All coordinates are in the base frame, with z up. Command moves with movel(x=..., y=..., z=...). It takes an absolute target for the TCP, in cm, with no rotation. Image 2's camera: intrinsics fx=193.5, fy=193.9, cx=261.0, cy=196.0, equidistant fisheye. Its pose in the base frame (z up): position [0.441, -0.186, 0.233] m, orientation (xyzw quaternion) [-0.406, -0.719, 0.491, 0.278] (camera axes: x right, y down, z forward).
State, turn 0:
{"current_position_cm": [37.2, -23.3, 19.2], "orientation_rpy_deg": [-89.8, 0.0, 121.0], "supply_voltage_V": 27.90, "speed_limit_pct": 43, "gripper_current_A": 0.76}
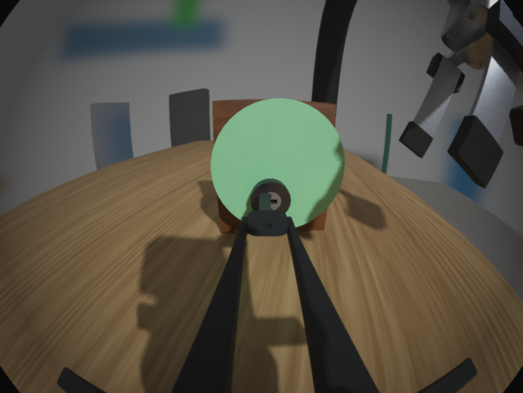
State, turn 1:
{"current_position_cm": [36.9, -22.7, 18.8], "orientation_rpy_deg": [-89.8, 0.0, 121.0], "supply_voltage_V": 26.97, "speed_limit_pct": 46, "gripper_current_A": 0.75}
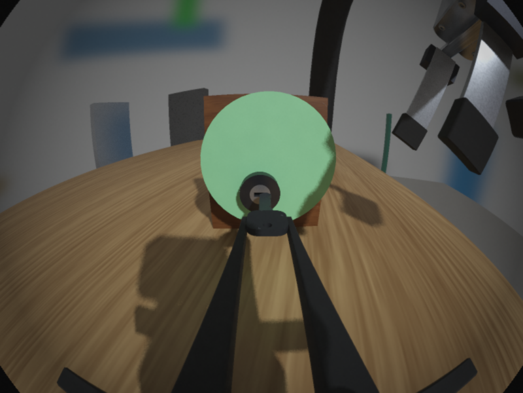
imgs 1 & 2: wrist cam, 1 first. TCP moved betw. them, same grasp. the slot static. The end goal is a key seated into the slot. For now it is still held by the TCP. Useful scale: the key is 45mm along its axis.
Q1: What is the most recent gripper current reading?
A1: 0.75 A

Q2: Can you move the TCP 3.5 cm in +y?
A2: movel(x=36.9, y=-19.2, z=18.8)

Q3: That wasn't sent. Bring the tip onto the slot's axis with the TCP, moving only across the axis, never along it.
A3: movel(x=37.1, y=-23.0, z=18.6)
